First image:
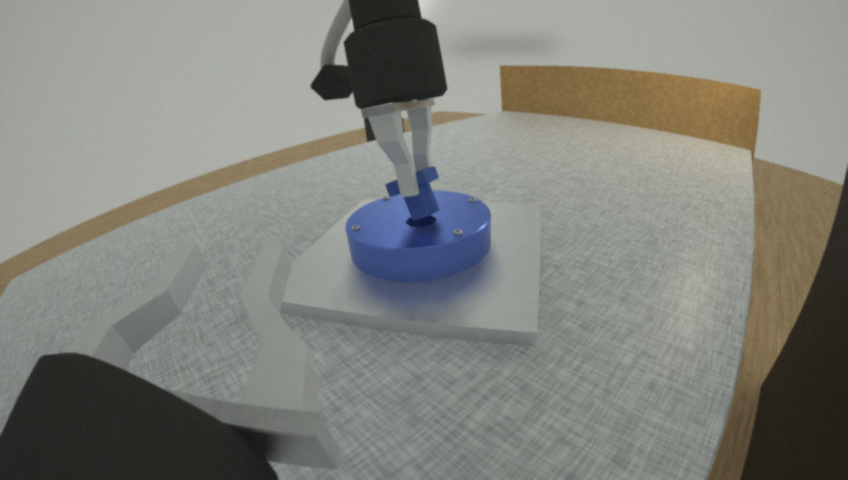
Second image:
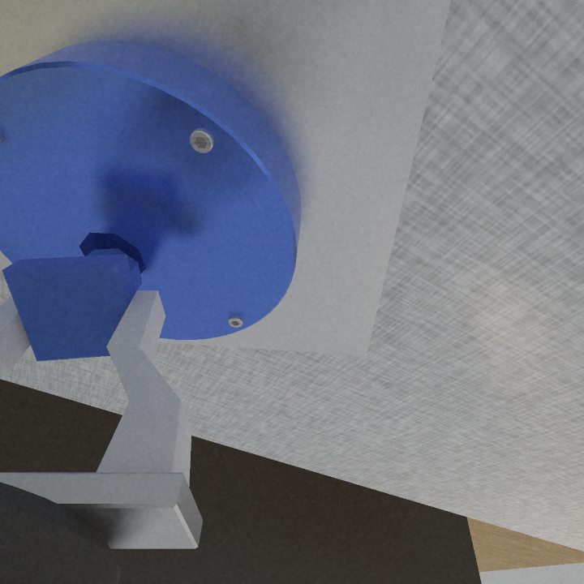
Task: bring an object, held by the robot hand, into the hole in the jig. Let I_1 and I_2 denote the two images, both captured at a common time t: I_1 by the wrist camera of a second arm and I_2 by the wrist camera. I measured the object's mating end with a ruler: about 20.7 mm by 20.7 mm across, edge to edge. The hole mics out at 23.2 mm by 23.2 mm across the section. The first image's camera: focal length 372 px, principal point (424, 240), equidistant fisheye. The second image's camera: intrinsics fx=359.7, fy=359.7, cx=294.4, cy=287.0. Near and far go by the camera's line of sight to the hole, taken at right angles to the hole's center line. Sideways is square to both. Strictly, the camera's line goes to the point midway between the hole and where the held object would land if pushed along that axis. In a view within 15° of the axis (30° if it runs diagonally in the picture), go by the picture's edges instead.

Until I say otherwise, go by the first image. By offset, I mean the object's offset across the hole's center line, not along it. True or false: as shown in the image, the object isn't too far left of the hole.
True

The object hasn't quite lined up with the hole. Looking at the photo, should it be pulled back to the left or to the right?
It should be pulled back to the left.

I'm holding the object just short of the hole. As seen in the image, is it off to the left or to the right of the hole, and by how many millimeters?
To the right, 4 mm

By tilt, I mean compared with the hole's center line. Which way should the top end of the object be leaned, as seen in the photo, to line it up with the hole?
Right

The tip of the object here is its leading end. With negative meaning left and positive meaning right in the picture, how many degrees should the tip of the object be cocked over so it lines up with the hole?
-16°

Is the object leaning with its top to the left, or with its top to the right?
Top to the left

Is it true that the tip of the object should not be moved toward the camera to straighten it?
Yes

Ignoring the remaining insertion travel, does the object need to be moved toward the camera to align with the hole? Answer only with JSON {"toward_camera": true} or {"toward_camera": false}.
{"toward_camera": false}

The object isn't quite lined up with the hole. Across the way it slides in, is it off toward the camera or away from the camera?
toward
